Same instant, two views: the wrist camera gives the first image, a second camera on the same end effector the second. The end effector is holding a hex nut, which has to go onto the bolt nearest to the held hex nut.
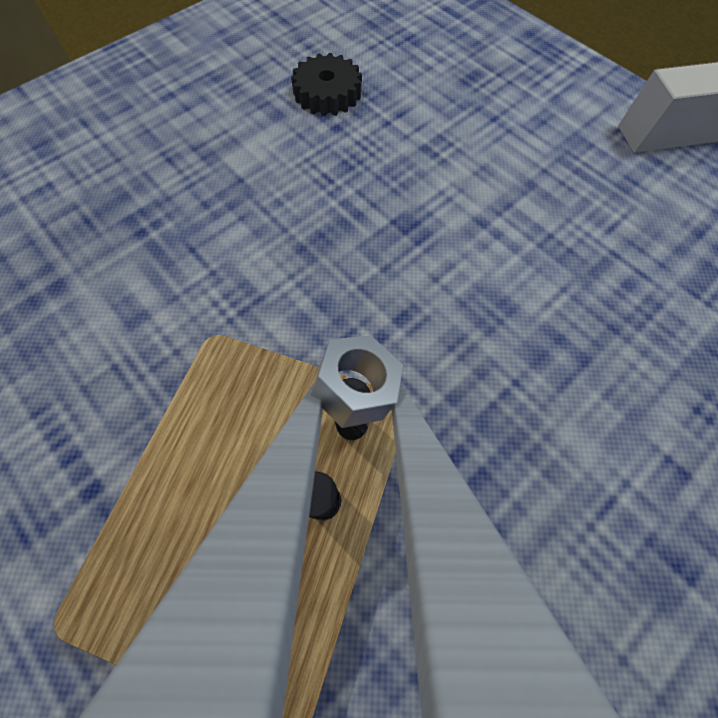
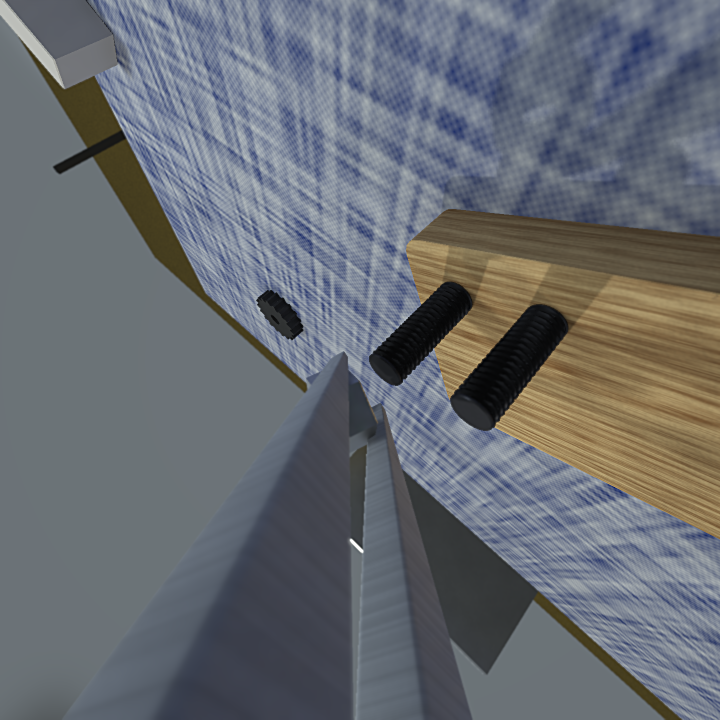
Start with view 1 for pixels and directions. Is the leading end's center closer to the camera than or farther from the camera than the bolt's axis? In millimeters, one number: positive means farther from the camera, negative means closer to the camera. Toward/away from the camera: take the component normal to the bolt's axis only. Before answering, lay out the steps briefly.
View 1: leading end at (351, 390), bolt at (351, 396)
View 2: leading end at (358, 401), bolt at (383, 371)
Let g be the gap along the axis, d the offset away from view 1's camera, and s the offset to the right in view 1
s ≈ 0.1 mm
In view 1 it looks 1.5 mm out along the axis: 0.29 g + 0.96 d = 1.5
In view 2 it looks 10.2 mm out along the axis: 0.93 g + 0.33 d - 0.17 s = 10.2
Solving: g = 11.7 mm, d = -2.0 mm
=> -2.0
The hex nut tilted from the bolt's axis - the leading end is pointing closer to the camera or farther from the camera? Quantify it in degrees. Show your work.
Leading end at (351, 390)
10 mm back along its center line: (362, 370)
If it were straight, that would be at (350, 377)
The difference has a component of 7.2 px farther from the camera
At about 3.97 px/mm, that's 7.2 / 3.97 = 1.8 mm
Its tail end leans asin(1.8 / 10) = 10° that way, so its leading end points closer to the camera
=> 10° closer
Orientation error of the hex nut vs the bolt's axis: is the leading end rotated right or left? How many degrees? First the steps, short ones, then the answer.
Leading end at (351, 390)
10 mm back along its center line: (362, 370)
If it were straight, that would be at (350, 377)
The difference has a component of 12.0 px right
At about 4.22 px/mm, that's 12.0 / 4.22 = 2.8 mm
Its tail end leans asin(2.8 / 10) = 16° that way, so its leading end points left
=> 16° left
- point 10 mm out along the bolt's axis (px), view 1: (350, 385)
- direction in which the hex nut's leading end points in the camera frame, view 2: [0.88, -0.39, 0.28]
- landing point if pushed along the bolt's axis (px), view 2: (387, 371)
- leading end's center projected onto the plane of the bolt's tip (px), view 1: (351, 403)
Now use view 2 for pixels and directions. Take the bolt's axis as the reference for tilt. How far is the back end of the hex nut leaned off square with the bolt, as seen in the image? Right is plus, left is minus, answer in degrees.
-20°
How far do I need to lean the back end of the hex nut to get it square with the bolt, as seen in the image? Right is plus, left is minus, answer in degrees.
20°
